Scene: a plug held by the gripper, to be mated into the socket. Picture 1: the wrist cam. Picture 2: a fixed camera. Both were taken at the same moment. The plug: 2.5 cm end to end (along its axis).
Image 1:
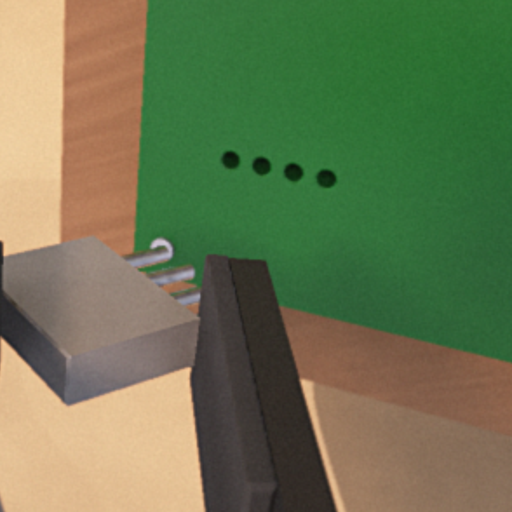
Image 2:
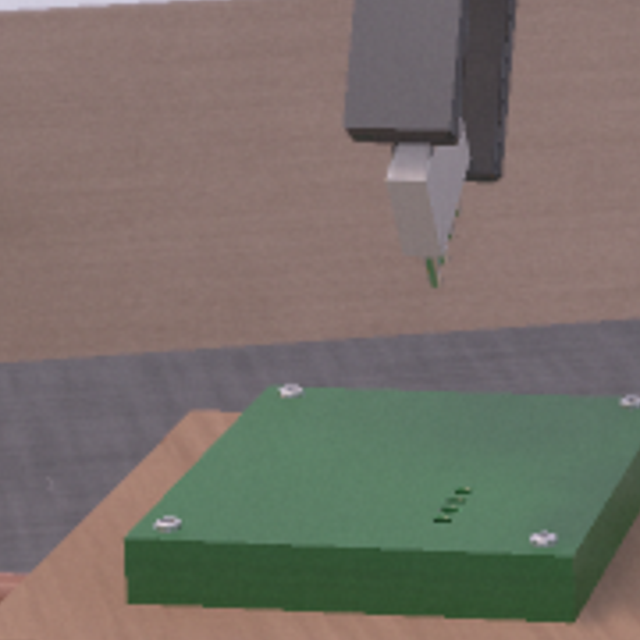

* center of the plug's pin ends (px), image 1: [202, 280]
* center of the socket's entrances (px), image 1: [277, 170]
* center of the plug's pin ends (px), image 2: [446, 247]
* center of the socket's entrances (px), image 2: [453, 504]
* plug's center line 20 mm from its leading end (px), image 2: [425, 154]
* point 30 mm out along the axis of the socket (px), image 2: [447, 317]
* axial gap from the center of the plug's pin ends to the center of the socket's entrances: 40.4 mm
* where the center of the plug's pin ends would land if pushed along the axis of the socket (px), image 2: [453, 500]
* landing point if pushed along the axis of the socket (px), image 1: [291, 170]
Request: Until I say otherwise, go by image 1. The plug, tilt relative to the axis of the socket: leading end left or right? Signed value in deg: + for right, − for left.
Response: 32
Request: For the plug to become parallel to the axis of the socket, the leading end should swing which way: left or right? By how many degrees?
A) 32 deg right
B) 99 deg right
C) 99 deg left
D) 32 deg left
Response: D
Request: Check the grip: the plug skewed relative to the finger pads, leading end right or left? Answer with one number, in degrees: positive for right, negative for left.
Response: 57
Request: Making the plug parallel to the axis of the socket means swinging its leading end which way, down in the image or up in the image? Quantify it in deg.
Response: up, 2 deg
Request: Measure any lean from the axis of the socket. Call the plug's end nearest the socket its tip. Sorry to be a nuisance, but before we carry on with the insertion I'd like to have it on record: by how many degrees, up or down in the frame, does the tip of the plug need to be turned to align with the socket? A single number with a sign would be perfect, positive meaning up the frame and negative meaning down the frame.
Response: +2°
